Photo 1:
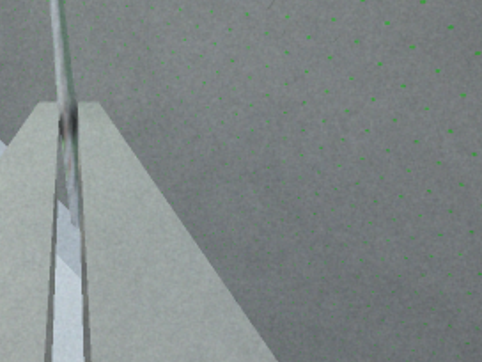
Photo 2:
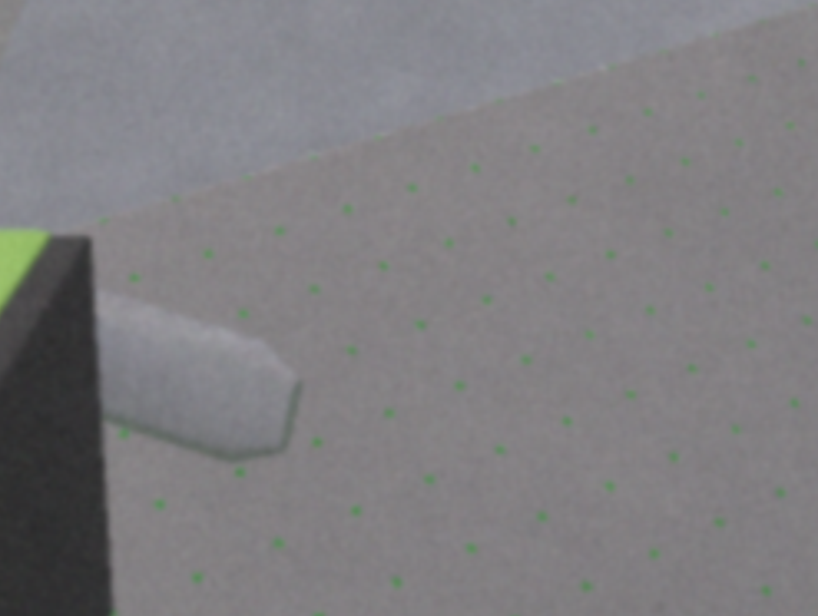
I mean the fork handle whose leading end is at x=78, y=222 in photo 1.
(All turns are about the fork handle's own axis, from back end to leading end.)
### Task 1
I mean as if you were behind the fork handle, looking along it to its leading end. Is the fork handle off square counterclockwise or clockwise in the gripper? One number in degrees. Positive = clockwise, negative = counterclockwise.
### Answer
+11.4

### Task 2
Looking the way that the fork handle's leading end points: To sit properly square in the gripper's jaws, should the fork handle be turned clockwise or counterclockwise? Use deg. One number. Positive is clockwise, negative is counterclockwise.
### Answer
-11.4

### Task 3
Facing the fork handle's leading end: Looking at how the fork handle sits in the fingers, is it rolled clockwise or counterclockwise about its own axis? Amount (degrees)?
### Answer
Counterclockwise, 11.4°
